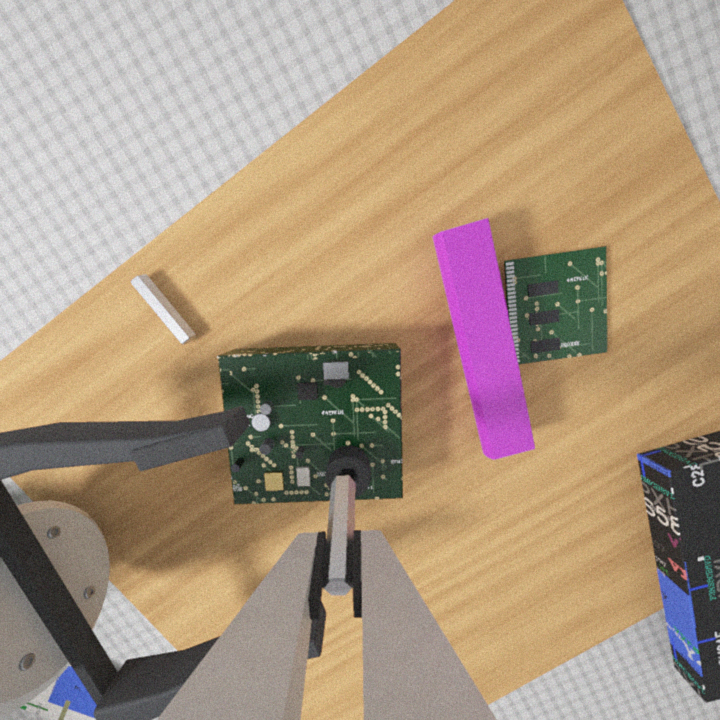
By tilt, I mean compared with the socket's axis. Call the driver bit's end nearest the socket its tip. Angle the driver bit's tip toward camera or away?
away
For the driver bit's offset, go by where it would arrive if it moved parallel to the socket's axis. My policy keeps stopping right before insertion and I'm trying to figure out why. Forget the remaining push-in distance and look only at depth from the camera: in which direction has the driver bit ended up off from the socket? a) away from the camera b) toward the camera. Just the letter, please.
b
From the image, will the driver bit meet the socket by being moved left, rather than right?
No
